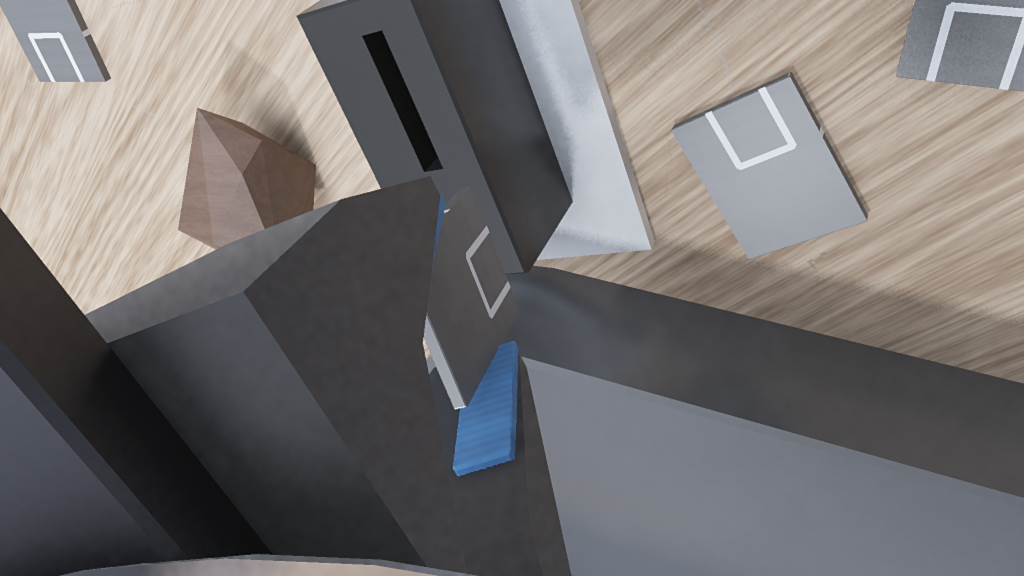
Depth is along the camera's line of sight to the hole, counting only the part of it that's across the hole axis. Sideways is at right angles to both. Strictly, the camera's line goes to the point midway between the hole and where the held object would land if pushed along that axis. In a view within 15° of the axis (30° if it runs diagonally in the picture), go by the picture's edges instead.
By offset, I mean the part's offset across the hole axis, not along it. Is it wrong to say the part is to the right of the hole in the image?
No

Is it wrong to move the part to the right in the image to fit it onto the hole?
Yes

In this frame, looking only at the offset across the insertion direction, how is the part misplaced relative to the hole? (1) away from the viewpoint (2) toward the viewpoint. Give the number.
1

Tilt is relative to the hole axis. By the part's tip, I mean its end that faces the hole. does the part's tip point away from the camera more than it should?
yes

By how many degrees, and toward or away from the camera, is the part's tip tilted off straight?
15.3 degrees, away from the camera.

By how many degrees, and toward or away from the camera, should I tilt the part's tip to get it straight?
15.3 degrees, toward the camera.

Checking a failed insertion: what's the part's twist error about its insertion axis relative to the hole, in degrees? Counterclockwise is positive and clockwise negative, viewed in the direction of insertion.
2.9°
